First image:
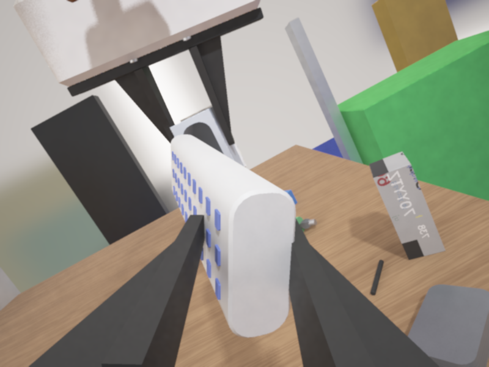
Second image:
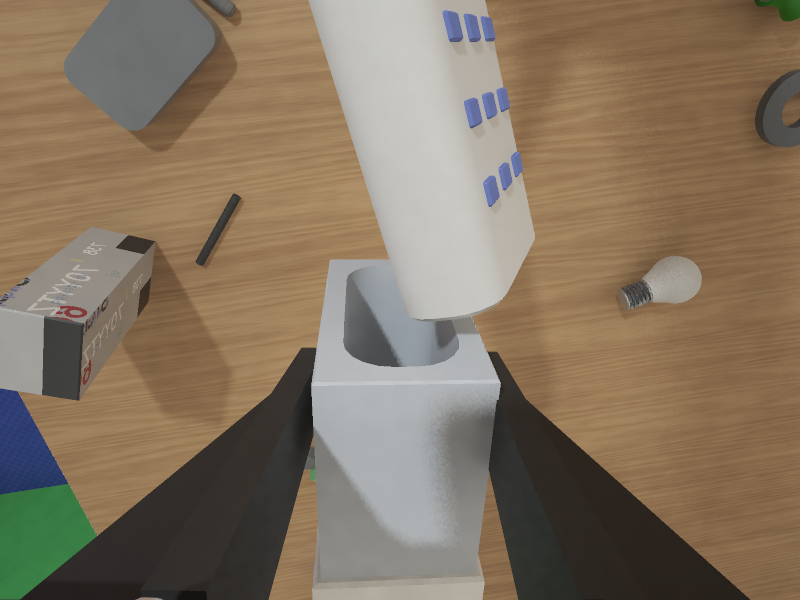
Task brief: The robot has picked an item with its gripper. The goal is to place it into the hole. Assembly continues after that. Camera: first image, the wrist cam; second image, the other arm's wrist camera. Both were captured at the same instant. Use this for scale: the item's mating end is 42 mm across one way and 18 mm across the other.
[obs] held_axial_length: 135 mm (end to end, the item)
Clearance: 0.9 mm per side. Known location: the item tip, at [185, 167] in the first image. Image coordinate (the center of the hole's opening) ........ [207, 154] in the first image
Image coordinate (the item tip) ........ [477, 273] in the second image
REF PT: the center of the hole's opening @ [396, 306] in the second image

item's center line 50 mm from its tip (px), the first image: [199, 186]
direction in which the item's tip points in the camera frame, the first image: [-0.32, -0.24, 0.92]
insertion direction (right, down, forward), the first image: [0.00, -0.29, 0.96]
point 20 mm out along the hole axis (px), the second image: [399, 205]
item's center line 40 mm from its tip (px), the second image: [421, 53]
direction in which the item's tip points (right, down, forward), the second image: [0.28, 0.90, 0.32]
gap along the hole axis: 6.8 mm
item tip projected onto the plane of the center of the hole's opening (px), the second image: [474, 305]
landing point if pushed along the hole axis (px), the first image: [187, 164]
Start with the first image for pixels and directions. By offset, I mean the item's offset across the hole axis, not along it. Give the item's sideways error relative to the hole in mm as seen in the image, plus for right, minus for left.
-13.9 mm
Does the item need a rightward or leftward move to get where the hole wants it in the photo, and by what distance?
Rightward, 13.9 mm
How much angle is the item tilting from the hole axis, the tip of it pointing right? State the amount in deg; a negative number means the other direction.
-19
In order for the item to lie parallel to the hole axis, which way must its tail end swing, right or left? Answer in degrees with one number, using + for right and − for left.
-19
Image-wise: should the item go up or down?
Up
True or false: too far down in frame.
True
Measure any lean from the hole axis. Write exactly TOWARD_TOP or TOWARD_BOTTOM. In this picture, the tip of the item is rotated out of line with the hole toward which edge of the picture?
TOWARD_BOTTOM
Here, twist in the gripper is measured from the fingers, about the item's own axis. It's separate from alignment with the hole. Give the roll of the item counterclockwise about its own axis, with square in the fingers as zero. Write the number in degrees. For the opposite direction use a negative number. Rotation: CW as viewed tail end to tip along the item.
0
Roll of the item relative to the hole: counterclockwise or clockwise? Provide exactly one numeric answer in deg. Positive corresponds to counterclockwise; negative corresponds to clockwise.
-27
